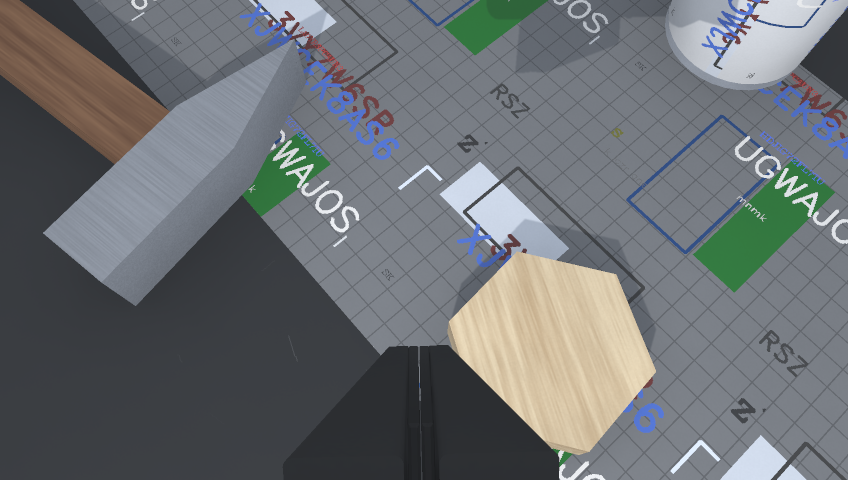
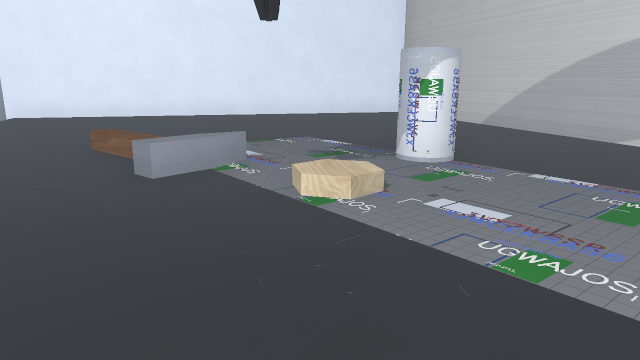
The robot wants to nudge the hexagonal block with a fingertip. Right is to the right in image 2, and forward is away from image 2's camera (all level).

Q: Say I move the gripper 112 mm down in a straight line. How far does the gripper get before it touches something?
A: All the way
